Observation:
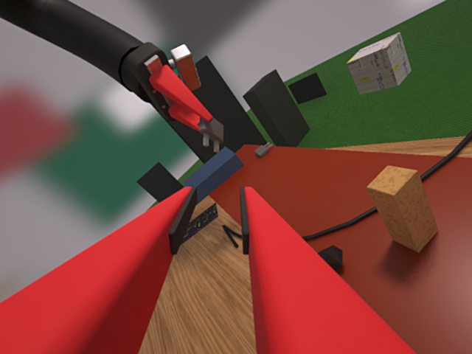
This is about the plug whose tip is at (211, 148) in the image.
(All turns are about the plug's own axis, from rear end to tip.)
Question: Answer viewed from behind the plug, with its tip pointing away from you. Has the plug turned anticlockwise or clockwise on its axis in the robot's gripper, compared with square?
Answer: Clockwise
